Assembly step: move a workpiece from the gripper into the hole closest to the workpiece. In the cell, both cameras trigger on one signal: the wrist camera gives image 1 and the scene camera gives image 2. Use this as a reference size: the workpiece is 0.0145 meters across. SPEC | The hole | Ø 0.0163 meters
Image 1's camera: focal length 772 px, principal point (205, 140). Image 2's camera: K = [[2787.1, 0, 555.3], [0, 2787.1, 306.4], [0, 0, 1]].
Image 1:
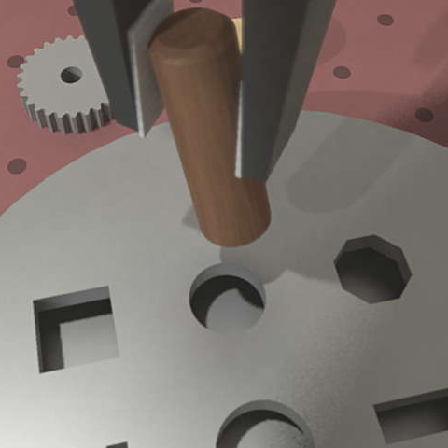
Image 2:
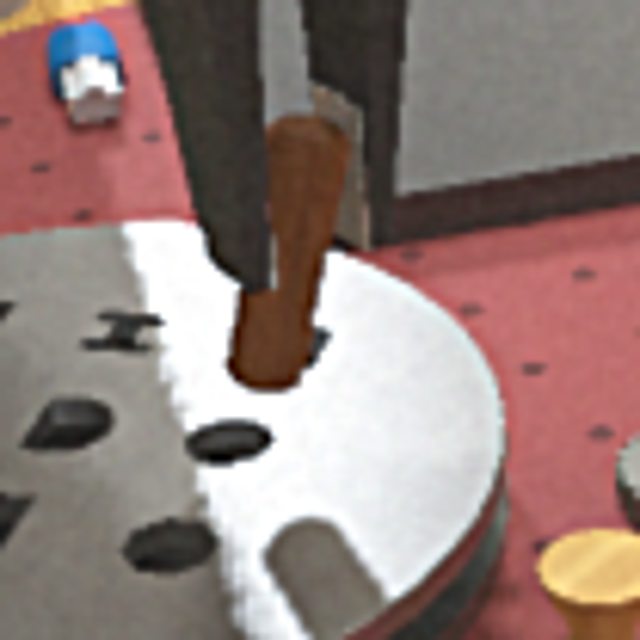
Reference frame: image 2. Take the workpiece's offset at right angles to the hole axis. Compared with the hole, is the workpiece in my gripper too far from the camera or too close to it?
It's too close to the camera.
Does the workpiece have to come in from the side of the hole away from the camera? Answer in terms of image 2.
No
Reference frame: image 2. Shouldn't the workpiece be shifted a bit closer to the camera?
No
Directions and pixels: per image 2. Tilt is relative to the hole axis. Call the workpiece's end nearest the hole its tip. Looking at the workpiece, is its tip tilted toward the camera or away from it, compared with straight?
toward
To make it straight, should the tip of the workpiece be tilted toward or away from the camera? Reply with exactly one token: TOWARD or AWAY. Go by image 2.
AWAY
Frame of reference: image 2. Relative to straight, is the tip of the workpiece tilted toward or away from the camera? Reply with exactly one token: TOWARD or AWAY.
TOWARD
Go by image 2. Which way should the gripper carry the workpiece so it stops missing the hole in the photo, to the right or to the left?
It should carry it to the left.
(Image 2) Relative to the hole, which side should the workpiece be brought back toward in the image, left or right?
Left
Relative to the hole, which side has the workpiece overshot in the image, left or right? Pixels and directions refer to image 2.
Right
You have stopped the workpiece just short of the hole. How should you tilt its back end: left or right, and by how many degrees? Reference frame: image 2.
Left, 14.6°
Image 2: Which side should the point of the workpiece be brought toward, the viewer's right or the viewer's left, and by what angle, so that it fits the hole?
The viewer's right, 14.6°
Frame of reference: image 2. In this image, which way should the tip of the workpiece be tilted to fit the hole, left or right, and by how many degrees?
Right, 14.6 degrees
